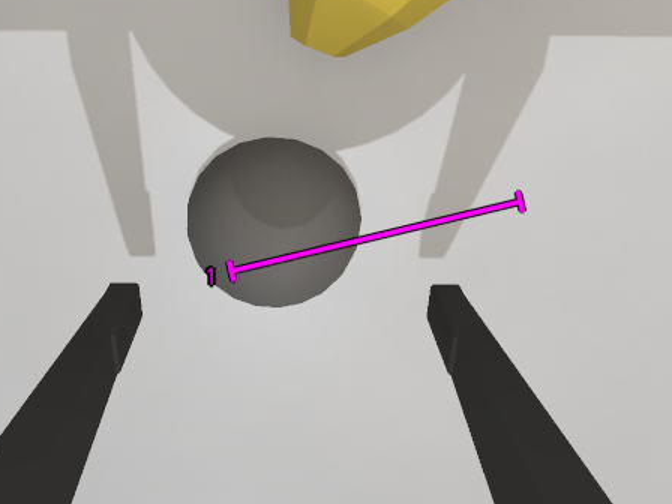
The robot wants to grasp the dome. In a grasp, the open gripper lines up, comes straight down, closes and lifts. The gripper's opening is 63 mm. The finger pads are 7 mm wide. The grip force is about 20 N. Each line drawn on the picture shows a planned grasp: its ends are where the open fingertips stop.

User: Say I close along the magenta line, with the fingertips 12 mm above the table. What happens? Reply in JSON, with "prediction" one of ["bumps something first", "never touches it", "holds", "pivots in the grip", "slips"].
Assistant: {"prediction": "bumps something first"}
